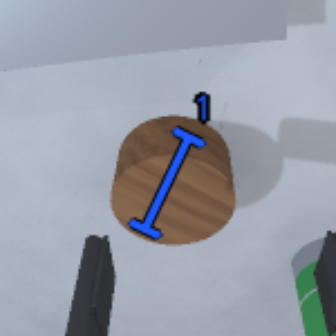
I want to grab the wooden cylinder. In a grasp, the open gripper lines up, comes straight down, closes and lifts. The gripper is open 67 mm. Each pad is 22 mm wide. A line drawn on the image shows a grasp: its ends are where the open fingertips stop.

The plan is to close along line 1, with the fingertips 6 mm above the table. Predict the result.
A finger hits the wooden cylinder on the way in.
